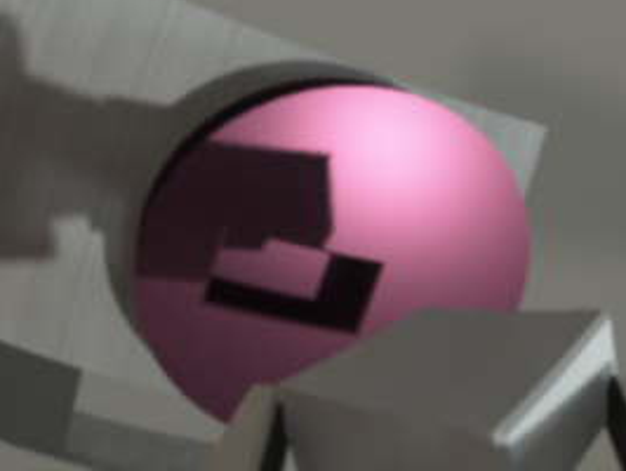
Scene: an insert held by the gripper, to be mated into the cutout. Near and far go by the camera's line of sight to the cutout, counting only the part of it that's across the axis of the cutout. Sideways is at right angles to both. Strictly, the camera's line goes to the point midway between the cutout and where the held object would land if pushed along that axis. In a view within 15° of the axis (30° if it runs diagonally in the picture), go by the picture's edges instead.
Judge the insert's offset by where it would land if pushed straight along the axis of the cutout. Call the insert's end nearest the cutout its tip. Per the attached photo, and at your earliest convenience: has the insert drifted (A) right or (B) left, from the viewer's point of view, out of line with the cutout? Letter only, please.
A
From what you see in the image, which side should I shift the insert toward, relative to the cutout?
The left
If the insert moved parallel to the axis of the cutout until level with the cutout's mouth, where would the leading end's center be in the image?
[297, 281]
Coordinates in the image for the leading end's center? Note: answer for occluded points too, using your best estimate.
[362, 389]
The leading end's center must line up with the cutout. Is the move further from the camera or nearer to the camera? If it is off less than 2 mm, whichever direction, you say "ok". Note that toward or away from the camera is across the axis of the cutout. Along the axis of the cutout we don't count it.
ok
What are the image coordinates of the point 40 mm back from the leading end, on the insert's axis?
[569, 417]
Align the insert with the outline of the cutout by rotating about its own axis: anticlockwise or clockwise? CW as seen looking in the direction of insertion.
Clockwise
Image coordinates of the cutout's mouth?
[294, 285]
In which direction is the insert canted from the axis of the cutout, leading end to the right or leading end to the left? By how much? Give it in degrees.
Left, 35°
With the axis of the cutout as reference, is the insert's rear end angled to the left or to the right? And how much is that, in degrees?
Right, 35°
